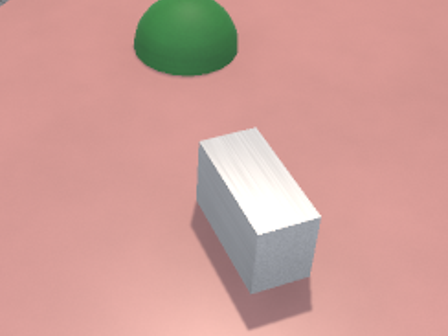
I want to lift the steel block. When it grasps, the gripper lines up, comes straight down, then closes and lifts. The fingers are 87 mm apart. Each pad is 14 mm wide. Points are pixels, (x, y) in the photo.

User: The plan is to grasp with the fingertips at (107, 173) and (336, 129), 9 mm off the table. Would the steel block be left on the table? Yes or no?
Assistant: Yes
